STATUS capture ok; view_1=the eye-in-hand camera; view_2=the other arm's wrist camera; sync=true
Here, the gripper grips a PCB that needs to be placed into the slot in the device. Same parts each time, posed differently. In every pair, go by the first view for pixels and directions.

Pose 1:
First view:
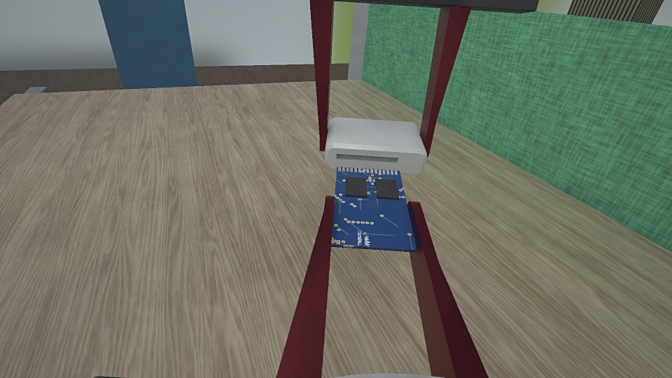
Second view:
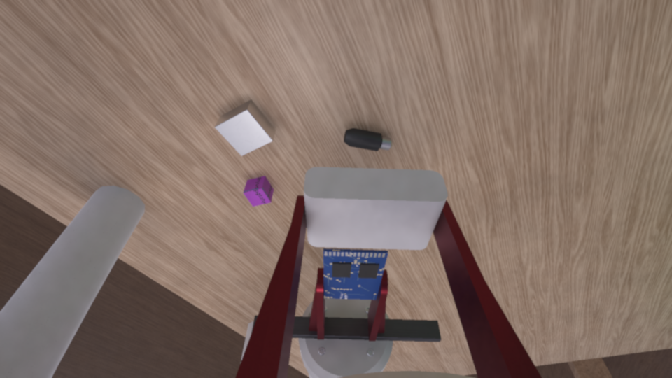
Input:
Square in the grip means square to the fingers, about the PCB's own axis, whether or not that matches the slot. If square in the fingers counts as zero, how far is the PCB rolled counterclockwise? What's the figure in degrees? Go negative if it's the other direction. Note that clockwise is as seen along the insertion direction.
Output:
0
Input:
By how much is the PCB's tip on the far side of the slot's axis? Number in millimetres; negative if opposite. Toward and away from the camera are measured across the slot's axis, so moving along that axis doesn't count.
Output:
0
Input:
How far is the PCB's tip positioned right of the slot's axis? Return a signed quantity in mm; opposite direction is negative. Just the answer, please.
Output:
0
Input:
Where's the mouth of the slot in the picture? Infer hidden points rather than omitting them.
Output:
[367, 158]

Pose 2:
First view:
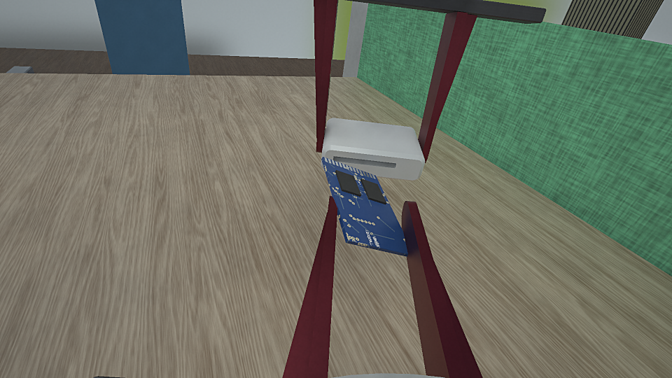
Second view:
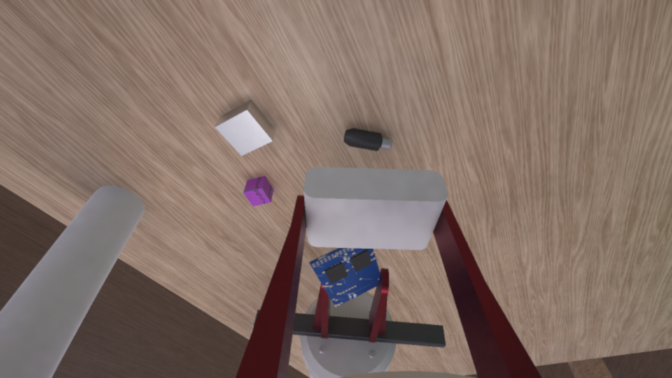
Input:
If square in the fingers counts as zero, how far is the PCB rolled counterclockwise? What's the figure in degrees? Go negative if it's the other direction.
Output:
-26
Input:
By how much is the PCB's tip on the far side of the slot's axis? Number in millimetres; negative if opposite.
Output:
-2
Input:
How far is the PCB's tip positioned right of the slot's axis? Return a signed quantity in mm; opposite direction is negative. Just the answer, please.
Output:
-8
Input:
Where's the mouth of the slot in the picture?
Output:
[364, 162]
